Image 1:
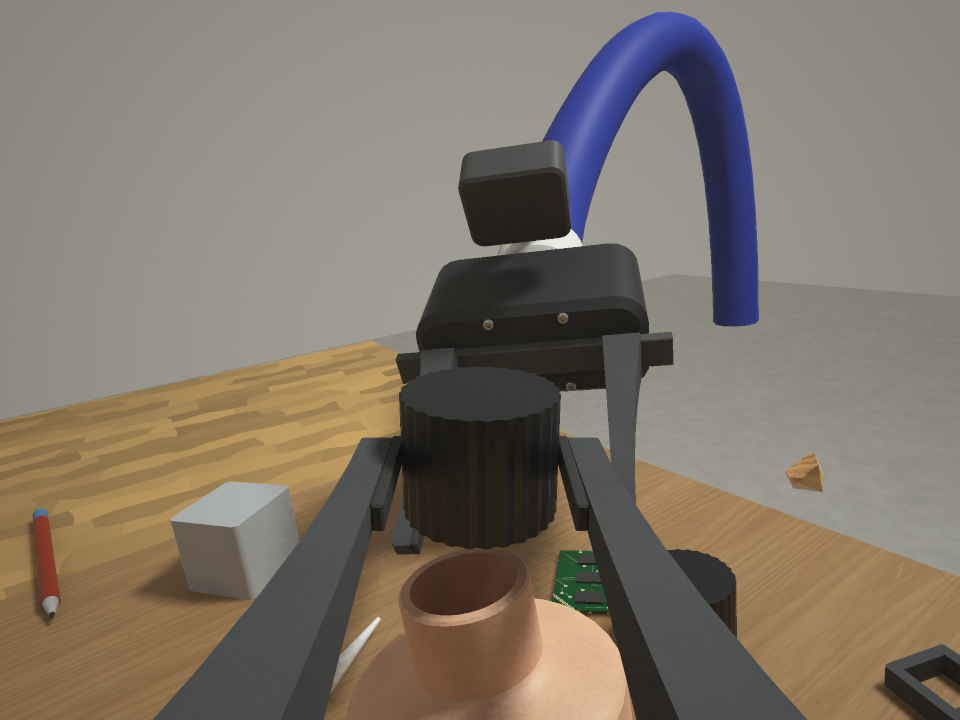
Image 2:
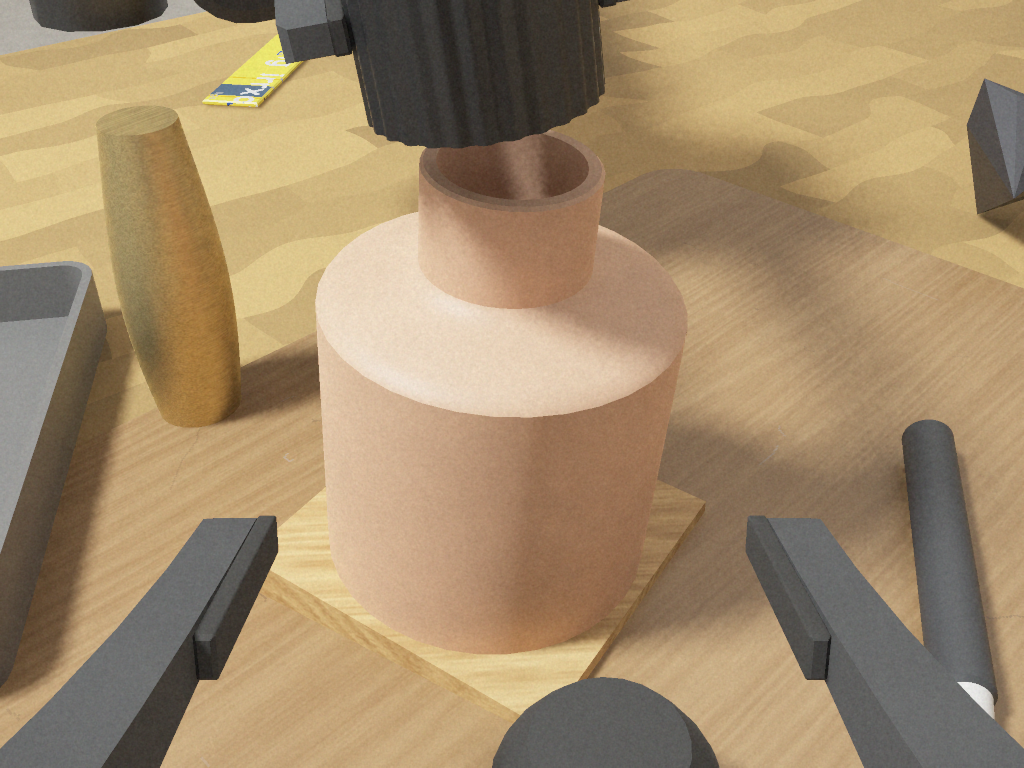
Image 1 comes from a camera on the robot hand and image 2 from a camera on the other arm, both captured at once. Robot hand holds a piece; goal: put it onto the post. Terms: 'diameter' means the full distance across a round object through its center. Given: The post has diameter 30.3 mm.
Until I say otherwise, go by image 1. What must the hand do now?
Tilt the piece's back end 10° to the left and 7° away from the viewer, pivoting on its leading end. Shift the piece 7 mm to the left and 7 mm toward the viewer. Then slide it straight on.
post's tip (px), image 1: (463, 581)
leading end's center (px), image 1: (479, 505)
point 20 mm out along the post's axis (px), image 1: (446, 500)
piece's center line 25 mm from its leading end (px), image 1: (479, 405)
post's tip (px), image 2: (512, 162)
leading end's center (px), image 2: (485, 99)
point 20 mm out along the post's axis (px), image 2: (521, 41)
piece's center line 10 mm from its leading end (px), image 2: (475, 31)
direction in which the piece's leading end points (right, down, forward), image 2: [0.13, 0.81, 0.57]
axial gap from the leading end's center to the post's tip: 14 mm
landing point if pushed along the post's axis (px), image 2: (481, 185)
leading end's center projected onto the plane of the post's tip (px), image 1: (490, 560)
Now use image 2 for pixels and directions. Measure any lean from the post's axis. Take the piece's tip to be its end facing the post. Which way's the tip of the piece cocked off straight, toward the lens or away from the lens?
Toward
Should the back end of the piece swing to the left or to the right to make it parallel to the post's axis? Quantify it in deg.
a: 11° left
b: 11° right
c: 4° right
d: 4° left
b
